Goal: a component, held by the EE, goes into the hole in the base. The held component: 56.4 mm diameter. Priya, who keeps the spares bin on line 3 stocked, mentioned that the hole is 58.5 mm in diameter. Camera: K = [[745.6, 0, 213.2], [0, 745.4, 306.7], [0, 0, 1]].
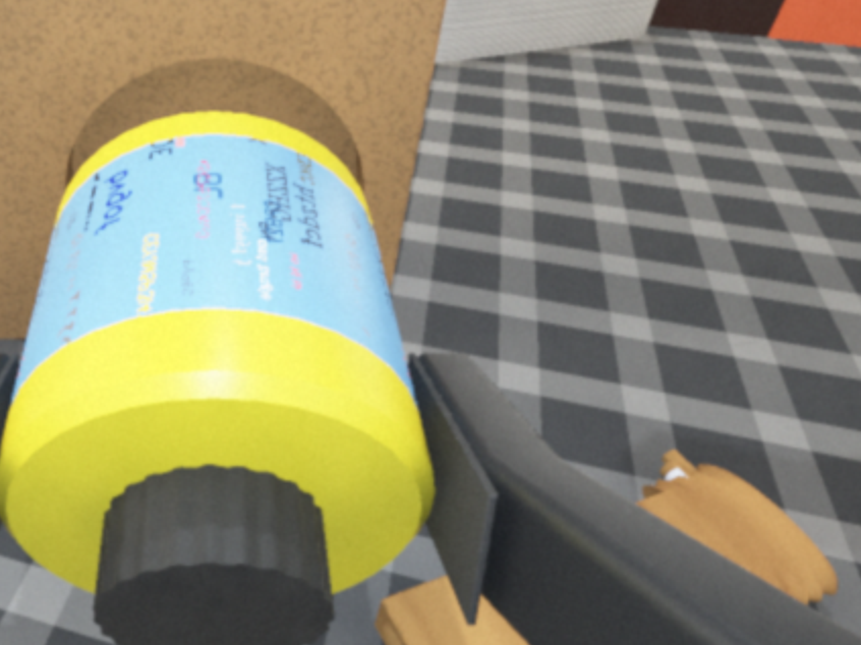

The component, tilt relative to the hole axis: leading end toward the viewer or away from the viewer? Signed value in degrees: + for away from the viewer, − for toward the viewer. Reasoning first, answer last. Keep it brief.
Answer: Leading end at (213, 245)
50 mm back along its center line: (213, 482)
If it were straight, that would be at (213, 465)
The difference has a component of 18.1 px away from the viewer
At about 4.69 px/mm, that's 18.1 / 4.69 = 3.9 mm
Its rear end leans asin(3.9 / 50) = 4° that way, so its leading end points toward the viewer
=> -4
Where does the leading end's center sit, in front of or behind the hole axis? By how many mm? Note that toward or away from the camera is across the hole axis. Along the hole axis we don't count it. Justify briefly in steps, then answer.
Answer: Leading end at (213, 245), hole at (214, 204)
Gap along the axis ≈ 13.9 mm
Pushed straight in, it lands at (213, 204)
Its miss has a component of 0.3 px away from the viewer
Scale that way ≈ 4.35 px/mm
Offset = 0.3 / 4.35 = 0.1 mm
=> behind, 0.1 mm
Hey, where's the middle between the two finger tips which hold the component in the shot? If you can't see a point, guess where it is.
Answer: (213, 405)
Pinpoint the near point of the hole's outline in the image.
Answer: (214, 58)
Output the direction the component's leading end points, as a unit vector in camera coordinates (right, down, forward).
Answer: [0.00, -0.70, 0.71]
